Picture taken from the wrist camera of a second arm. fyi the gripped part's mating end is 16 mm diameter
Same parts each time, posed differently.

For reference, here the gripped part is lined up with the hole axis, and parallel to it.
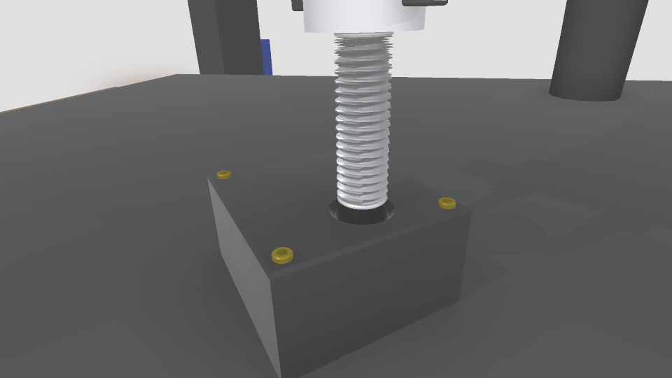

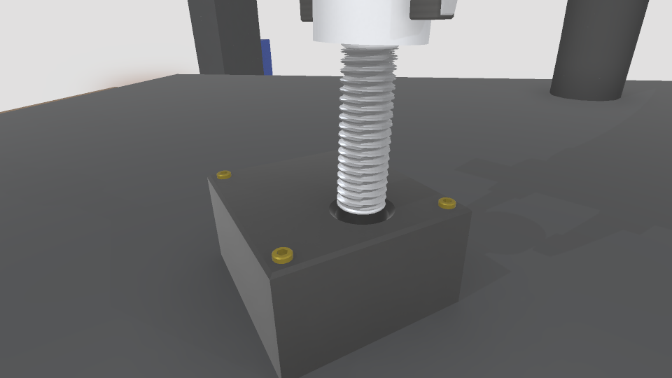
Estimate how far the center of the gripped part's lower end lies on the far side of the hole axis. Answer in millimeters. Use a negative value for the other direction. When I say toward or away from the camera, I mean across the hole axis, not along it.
1.9

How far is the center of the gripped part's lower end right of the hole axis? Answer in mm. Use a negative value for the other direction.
-0.4

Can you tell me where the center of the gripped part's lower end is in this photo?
[360, 203]

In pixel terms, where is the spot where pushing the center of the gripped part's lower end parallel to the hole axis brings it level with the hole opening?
[360, 205]

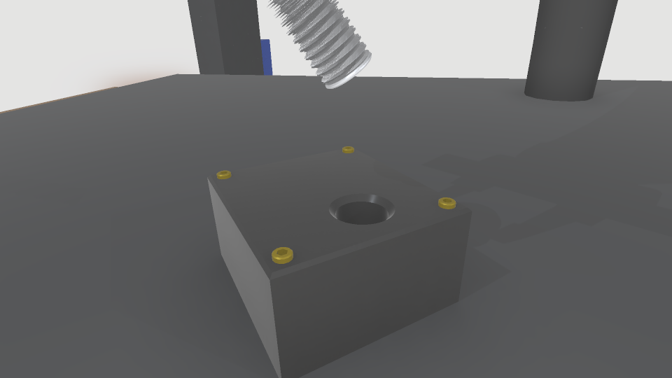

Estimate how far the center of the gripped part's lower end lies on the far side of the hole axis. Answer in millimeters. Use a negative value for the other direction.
4.1

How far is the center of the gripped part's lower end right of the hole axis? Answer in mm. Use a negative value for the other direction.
-3.8

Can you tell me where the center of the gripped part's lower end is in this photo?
[349, 72]

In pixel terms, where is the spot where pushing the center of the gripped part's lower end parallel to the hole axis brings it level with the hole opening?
[349, 202]

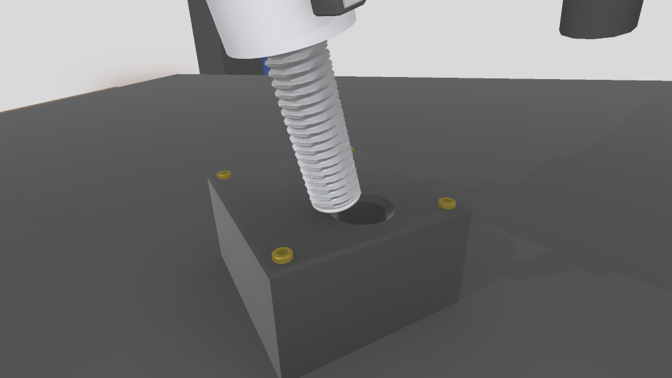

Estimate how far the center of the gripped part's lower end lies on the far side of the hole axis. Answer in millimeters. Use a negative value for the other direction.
-2.6

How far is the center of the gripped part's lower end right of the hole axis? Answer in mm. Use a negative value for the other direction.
-8.0

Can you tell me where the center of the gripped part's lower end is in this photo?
[336, 197]

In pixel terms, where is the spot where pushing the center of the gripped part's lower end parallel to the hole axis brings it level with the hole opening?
[336, 211]

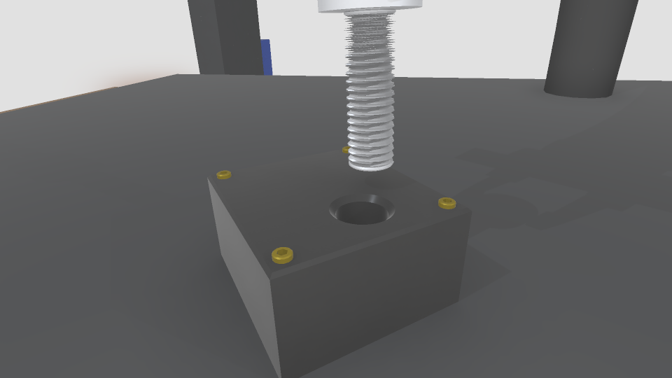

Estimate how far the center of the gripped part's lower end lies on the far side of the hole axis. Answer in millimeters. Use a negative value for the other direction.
17.2

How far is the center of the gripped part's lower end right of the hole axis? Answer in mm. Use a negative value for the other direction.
2.7

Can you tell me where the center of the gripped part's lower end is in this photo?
[370, 163]

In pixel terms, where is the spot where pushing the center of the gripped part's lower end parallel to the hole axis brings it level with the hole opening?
[370, 185]

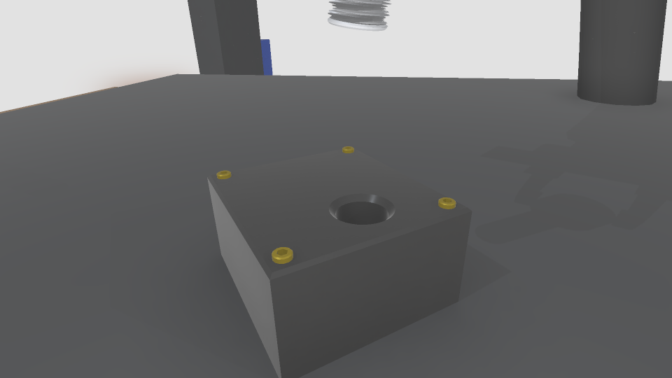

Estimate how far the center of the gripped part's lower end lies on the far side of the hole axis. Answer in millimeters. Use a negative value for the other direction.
0.6

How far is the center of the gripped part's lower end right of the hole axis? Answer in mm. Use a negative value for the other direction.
-1.7

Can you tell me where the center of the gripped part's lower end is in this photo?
[357, 25]

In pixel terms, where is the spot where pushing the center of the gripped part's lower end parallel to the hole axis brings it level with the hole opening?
[356, 207]

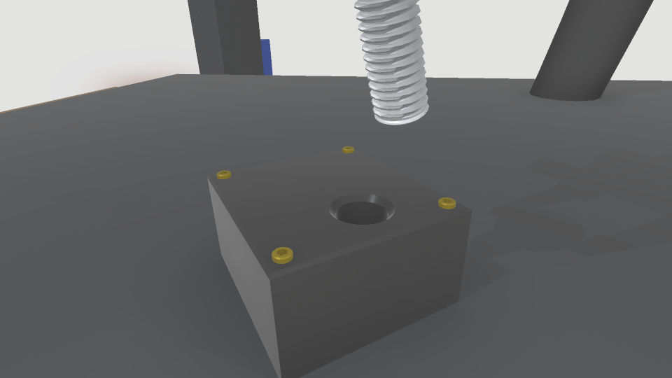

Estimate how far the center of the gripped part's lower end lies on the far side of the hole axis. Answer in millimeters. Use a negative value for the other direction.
4.2

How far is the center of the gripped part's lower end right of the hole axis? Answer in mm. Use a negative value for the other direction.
10.8

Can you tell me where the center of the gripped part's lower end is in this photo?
[401, 112]

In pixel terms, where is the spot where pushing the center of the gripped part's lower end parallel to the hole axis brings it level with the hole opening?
[396, 203]
